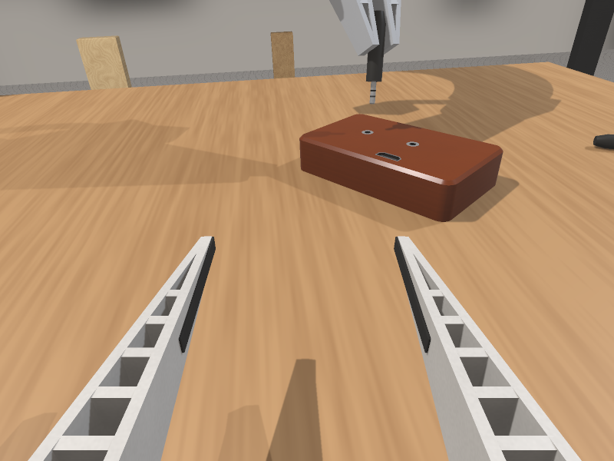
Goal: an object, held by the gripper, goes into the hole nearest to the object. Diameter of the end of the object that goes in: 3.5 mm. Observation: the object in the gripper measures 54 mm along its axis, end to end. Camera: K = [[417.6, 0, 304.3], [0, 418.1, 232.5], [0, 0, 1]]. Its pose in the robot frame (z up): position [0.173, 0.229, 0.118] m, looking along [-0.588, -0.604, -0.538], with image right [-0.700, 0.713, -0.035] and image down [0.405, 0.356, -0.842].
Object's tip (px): (372, 104)
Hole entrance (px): (367, 132)
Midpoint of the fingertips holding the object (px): (378, 49)
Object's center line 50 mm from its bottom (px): (378, 19)
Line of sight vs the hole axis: 71 degrees
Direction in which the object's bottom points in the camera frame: [-0.03, 0.97, 0.25]
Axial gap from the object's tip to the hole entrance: 17.5 mm
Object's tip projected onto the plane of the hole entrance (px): (370, 130)
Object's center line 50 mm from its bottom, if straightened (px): (376, 17)
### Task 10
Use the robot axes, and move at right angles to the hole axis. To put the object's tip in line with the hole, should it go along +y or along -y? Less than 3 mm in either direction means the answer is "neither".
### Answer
neither
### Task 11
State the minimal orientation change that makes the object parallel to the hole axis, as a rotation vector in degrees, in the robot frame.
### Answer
[-10, 15, 0]
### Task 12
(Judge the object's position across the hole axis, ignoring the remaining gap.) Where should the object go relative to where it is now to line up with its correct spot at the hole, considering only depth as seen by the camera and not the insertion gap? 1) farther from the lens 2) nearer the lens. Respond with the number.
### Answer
2
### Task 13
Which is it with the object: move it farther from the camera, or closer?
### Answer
Move it closer to the camera, 4.0 mm.
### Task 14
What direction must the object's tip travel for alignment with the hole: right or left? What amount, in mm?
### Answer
Left, 2.1 mm
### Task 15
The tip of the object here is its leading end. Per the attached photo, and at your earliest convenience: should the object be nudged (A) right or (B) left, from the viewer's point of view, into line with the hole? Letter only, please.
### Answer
B
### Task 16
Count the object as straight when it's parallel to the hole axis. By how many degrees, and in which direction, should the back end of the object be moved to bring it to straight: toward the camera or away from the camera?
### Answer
18°, toward the camera
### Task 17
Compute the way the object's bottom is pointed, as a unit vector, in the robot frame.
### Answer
[0.27, 0.17, -0.95]
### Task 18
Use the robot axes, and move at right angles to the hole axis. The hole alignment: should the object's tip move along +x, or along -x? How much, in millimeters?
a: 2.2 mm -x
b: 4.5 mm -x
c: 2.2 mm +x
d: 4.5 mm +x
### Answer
d
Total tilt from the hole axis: 18 degrees
